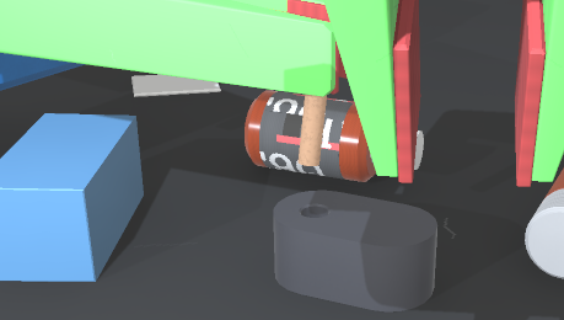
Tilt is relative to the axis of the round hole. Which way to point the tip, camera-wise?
Away from the camera.
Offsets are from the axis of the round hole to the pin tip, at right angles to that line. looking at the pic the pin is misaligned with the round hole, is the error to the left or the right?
to the left
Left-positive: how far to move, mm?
-1 mm
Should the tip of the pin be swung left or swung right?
It should be swung right.
